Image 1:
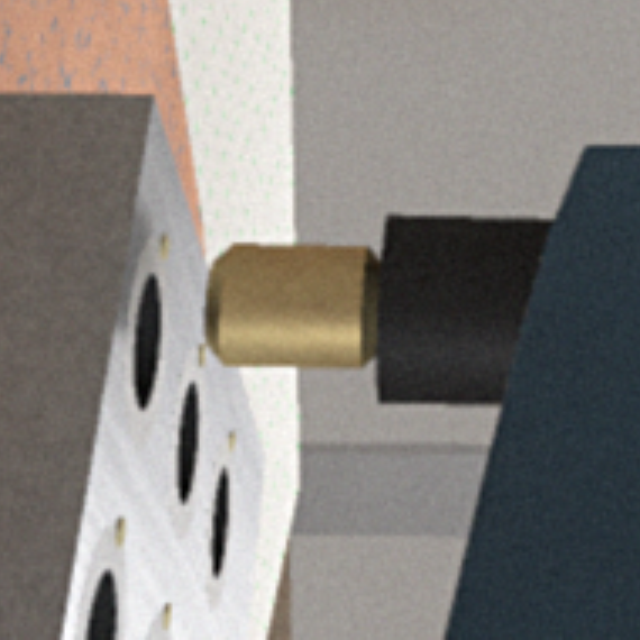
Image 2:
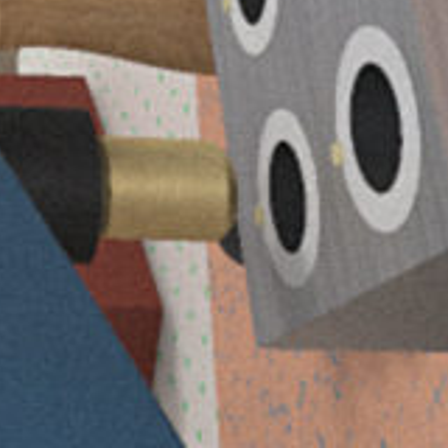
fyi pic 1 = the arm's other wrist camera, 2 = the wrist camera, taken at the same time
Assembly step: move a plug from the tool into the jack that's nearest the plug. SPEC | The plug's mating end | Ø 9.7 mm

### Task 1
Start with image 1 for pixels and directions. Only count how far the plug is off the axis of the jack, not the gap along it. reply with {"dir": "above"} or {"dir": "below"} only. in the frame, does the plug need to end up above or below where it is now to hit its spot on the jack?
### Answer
{"dir": "below"}

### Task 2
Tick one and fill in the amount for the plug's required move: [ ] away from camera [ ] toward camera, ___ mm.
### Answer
Toward camera, 2.7 mm
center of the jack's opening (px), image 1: (147, 341)
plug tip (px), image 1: (211, 303)
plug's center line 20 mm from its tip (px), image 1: (456, 309)
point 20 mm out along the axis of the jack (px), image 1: (399, 343)
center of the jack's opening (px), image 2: (287, 196)
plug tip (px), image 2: (227, 191)
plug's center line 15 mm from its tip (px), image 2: (75, 185)
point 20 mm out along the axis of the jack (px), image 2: (77, 192)
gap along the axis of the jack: 4.4 mm
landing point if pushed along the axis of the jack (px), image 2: (272, 192)
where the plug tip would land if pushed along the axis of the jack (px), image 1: (157, 302)
